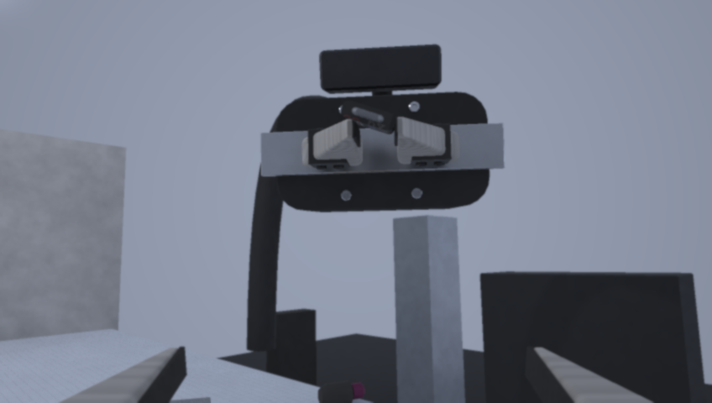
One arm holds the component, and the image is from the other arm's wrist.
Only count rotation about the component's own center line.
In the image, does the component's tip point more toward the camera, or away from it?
Toward

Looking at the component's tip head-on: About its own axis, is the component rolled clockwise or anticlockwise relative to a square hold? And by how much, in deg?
Clockwise, 20°

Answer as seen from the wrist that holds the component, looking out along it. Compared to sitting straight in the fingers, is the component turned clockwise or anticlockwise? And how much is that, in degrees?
Anticlockwise, 20°
